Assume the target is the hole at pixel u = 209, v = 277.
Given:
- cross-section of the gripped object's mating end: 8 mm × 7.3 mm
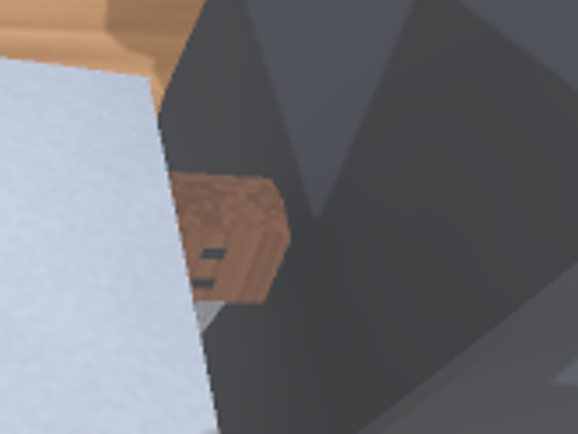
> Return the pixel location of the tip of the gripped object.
[271, 235]
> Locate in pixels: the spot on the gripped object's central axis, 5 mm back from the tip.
[210, 232]
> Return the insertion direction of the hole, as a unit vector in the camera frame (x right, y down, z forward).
[0.98, 0.06, 0.19]
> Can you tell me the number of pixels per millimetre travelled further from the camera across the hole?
2.7
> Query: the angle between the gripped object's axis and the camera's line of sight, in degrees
72.3°
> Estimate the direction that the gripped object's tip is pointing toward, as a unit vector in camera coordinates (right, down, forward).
[0.98, 0.04, 0.17]
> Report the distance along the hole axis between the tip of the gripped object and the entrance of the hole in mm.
2.7 mm
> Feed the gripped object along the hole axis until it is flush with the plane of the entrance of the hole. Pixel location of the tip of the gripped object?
[303, 238]
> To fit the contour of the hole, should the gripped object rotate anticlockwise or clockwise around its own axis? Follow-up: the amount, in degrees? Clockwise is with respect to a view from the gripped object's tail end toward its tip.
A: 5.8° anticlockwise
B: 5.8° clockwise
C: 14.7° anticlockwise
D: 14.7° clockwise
D
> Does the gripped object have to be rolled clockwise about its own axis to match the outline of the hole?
Yes
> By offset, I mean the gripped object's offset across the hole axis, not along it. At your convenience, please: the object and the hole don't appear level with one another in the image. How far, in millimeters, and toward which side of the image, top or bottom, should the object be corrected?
Toward the bottom, 4.1 mm
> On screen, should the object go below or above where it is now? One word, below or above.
below
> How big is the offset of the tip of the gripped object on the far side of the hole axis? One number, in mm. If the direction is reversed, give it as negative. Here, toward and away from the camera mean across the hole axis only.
-26.6
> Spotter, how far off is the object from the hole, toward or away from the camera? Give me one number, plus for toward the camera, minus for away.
+26.6 mm
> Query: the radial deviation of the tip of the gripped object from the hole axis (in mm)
26.9 mm
